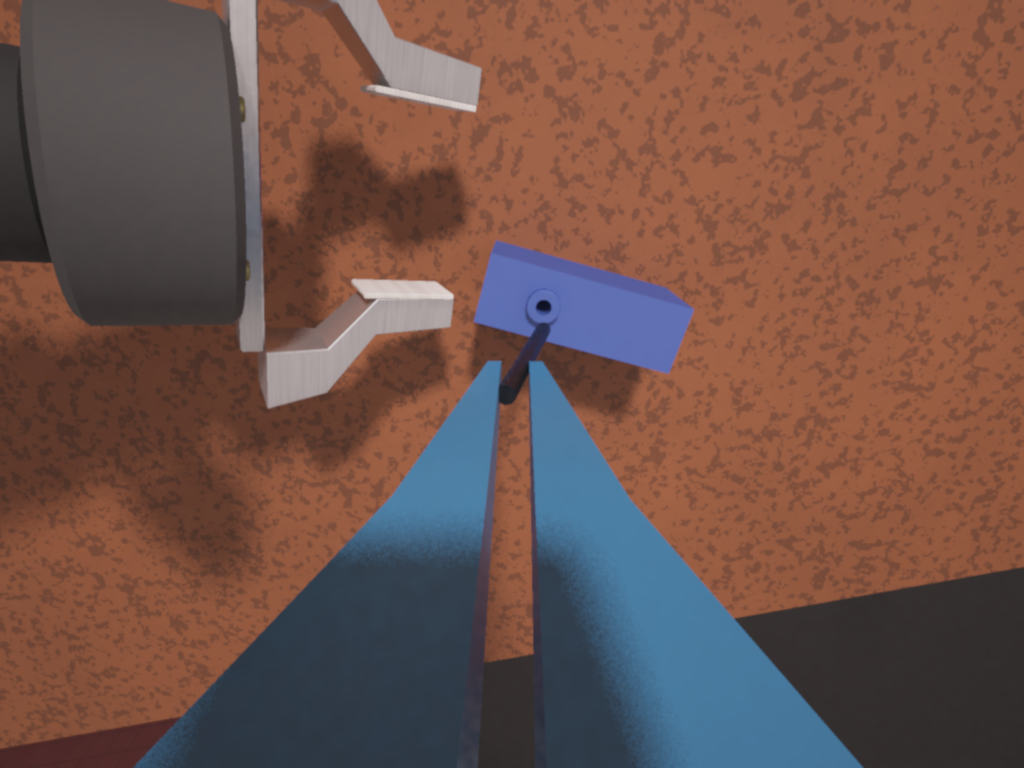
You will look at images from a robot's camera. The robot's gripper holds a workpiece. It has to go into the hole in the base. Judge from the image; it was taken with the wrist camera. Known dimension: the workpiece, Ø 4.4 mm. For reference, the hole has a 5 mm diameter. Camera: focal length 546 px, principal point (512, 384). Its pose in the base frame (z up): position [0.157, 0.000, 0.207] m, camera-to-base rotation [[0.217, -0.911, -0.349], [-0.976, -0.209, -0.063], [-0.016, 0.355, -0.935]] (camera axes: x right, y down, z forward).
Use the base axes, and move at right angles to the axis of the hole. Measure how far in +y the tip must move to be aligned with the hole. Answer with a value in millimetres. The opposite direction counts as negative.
1
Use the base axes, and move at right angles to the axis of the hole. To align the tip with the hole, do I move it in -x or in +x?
+x
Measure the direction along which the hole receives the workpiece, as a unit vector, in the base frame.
[0.00, 0.00, -1.00]
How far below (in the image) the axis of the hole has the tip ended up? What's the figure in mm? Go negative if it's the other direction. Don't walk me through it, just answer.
5
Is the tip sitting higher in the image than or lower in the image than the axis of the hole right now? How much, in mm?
lower, 5 mm
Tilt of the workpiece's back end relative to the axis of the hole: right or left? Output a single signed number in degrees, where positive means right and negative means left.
-10
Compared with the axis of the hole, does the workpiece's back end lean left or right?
left
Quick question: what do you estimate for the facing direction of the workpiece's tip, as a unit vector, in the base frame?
[0.03, -0.18, -0.98]
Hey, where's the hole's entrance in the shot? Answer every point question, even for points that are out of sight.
(543, 307)
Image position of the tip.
(543, 329)
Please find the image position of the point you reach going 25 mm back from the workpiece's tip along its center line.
(529, 352)
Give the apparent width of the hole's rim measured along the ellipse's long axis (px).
16 px
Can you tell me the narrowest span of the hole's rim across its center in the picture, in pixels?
16 px
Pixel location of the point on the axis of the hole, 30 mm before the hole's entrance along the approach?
(548, 333)
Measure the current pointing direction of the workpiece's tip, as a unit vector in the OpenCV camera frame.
[0.19, -0.34, 0.92]
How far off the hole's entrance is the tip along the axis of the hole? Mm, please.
Unclear from nearly end-on: probably 0 to 14 mm. A look from the side would settle it.
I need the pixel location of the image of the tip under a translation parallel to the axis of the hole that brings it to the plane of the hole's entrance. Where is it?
(542, 323)
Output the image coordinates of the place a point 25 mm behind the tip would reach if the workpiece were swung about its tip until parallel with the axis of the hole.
(547, 354)
